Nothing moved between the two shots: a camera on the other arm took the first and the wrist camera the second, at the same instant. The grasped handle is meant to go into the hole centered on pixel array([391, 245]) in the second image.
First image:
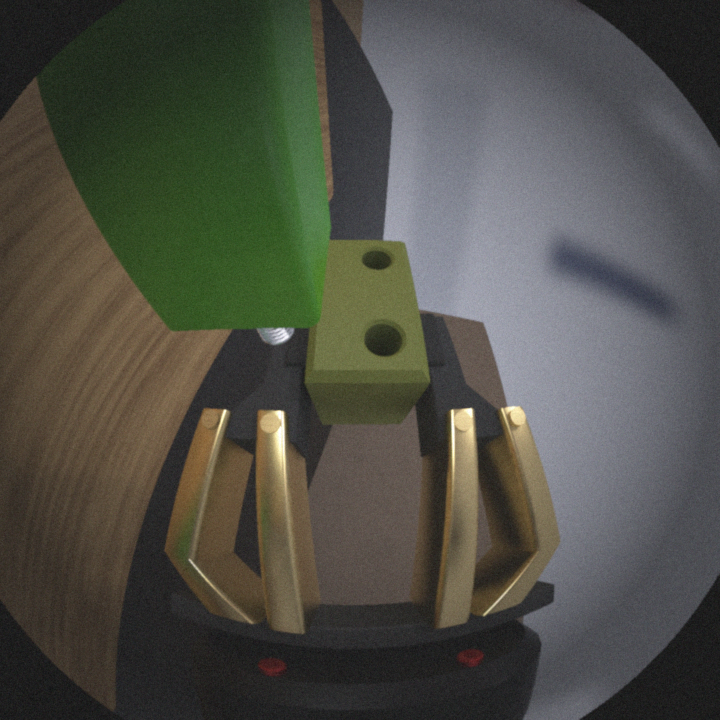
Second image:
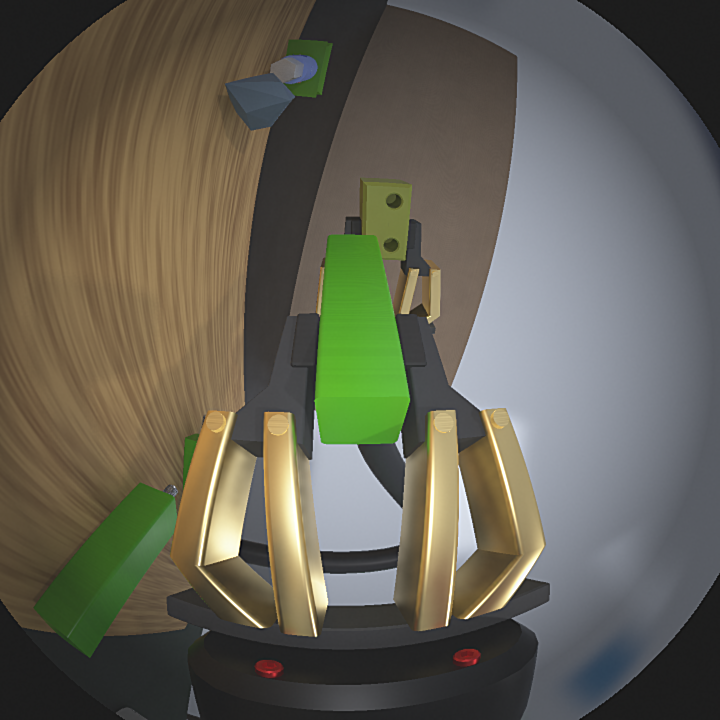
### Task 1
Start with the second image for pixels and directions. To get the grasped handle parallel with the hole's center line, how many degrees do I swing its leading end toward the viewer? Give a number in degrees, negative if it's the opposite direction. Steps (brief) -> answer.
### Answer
Leading end at (351, 245)
50 mm back along its center line: (353, 282)
If it were straight, that would be at (353, 282)
The difference has a component of 0.2 px away from the viewer
At about 2.1 px/mm, that's 0.2 / 2.1 = 0.1 mm
Its rear end leans asin(0.1 / 50) = 0° that way
=> 0
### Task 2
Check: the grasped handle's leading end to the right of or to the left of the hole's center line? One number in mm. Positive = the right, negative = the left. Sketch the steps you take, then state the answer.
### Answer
Leading end at (351, 245), hole at (391, 245)
Gap along the axis ≈ 2.4 mm
Pushed straight in, it lands at (351, 244)
Its miss has a component of 38.1 px to the left
Scale that way ≈ 1.67 px/mm
Offset = 38.1 / 1.67 = 22.8 mm
=> -22.8
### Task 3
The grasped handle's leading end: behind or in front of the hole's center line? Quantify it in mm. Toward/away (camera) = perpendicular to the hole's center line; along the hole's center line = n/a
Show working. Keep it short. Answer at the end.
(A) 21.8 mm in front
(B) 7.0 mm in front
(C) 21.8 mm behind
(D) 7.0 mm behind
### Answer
The second image: leading end at (351, 245), hole at (391, 245)
The first image: leading end at (277, 331), hole at (383, 337)
Let g be the gap along the axis, d the offset away from the second image's camera, and s the offset to the right in the second image
s ≈ -22.8 mm
In the second image it looks -9.9 mm out along the axis: 0.35 g + 0.92 d + 0.19 s = -9.9
In the first image it looks -2.8 mm out along the axis: 0.55 g - 0.73 d + 0.41 s = -2.8
Solving: g = 2.6 mm, d = -7.0 mm
=> B
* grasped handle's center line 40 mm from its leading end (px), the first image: (214, 153)
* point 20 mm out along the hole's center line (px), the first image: (395, 273)
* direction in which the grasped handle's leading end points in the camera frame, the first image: [0.00, 0.46, 0.89]
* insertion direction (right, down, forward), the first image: [0.00, 0.46, 0.89]
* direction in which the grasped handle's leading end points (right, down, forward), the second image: [-0.02, -0.69, 0.73]
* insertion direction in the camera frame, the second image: [-0.02, -0.69, 0.73]
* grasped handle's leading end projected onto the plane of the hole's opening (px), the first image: (279, 336)
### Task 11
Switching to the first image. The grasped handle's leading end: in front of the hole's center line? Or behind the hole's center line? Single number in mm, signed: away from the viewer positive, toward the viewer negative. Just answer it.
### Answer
3.8
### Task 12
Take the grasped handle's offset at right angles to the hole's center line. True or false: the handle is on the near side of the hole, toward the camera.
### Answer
False
